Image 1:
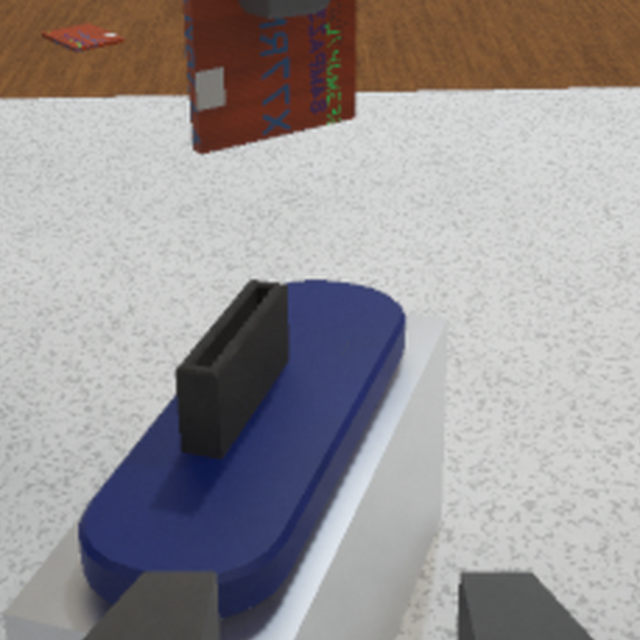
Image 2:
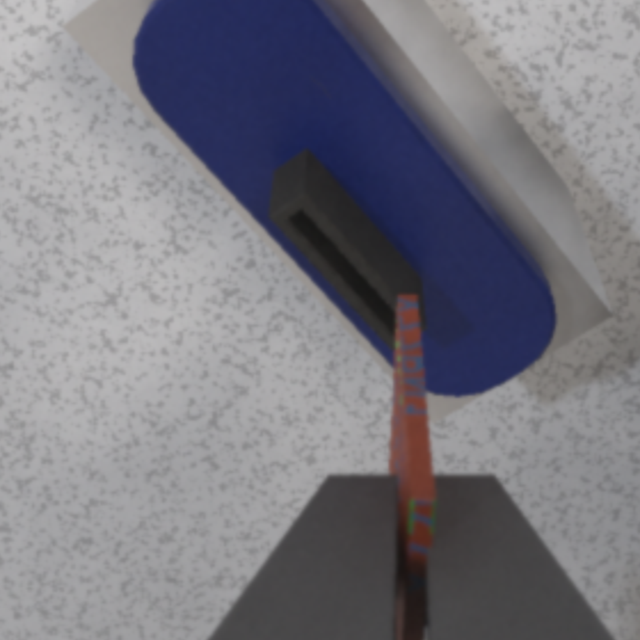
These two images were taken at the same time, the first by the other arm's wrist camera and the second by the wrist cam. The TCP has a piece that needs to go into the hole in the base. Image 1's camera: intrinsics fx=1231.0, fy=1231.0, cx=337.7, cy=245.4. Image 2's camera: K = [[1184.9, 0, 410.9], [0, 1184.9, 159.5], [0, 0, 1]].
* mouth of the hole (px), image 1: [234, 322]
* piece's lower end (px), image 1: [276, 134]
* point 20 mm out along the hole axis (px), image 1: [227, 195]
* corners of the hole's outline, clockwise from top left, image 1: [256, 284], [271, 286], [209, 365], [192, 363]
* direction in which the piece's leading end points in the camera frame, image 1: [0.01, 0.90, 0.43]
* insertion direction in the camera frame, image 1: [0.01, 0.90, 0.43]
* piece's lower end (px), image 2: [402, 381]
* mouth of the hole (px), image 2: [349, 276]
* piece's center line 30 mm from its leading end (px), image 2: [415, 583]
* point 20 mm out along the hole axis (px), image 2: [350, 363]
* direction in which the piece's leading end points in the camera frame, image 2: [-0.05, -0.45, 0.89]
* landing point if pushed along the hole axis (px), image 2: [393, 247]
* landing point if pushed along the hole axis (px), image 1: [283, 330]

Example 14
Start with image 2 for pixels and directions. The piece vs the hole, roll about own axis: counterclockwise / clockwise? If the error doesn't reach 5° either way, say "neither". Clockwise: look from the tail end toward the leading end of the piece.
clockwise

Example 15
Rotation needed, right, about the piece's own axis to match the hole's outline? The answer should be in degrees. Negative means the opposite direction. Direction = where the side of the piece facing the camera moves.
-39

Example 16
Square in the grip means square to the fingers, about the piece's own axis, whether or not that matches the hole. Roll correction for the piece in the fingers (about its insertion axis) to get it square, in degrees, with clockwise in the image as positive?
-3°

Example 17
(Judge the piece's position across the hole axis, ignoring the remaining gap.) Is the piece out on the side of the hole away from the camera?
No

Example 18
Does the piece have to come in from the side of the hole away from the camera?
No
